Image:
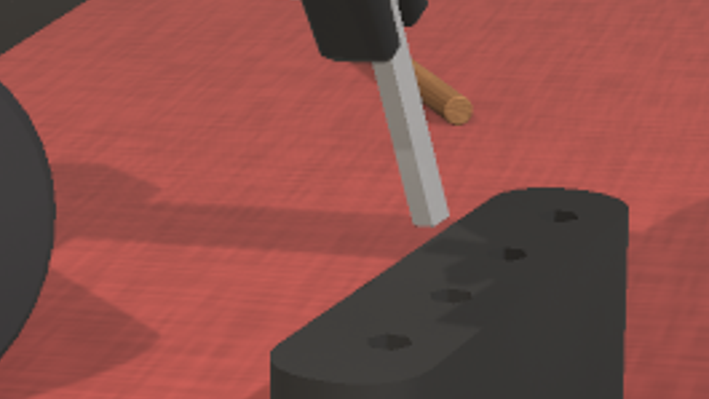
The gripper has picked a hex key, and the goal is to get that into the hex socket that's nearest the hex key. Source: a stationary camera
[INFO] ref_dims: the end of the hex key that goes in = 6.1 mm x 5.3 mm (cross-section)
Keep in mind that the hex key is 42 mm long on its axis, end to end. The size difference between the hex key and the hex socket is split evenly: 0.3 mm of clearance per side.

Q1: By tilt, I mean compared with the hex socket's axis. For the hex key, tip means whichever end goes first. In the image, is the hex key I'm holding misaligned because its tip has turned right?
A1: Yes

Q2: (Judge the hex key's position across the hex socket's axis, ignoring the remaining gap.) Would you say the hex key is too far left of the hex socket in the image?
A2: Yes

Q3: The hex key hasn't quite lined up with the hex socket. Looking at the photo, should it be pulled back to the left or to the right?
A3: It should be pulled back to the right.

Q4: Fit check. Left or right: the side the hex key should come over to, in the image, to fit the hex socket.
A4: Right

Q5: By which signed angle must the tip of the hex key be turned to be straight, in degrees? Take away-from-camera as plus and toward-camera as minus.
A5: -18.0°

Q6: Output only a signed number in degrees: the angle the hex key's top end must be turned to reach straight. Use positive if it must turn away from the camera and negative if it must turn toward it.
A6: 18.0
